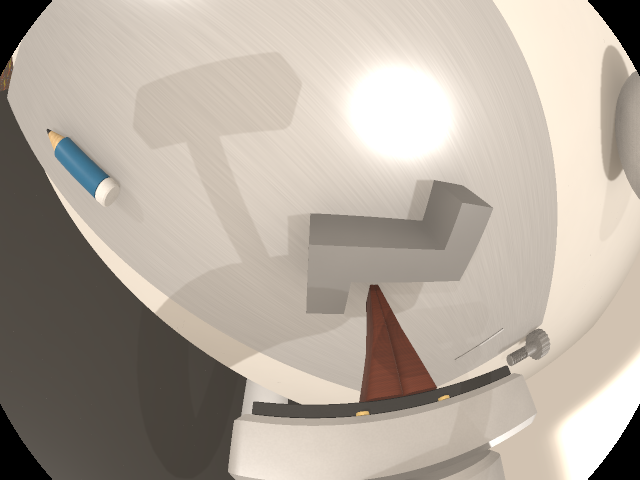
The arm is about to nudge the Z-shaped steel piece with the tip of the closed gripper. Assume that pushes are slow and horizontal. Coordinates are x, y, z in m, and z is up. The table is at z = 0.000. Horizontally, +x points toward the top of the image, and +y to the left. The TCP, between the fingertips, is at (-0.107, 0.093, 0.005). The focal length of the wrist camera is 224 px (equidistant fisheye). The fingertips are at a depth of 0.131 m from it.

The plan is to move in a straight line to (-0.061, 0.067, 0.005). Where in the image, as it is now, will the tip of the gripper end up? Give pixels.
(430, 227)

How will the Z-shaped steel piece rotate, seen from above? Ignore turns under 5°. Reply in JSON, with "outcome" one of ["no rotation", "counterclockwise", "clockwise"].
{"outcome": "counterclockwise"}

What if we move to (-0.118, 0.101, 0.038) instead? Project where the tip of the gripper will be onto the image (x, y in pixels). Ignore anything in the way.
(363, 349)

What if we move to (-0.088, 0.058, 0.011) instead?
(434, 274)

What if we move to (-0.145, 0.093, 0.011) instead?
(364, 334)
